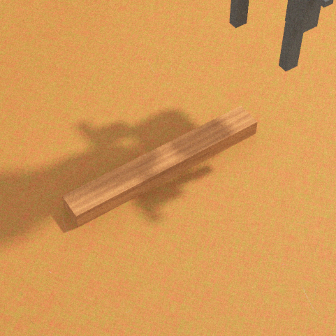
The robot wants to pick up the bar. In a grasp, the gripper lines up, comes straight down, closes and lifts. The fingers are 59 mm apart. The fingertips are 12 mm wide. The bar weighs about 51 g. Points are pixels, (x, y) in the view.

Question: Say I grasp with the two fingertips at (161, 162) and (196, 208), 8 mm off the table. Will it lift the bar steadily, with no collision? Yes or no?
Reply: No
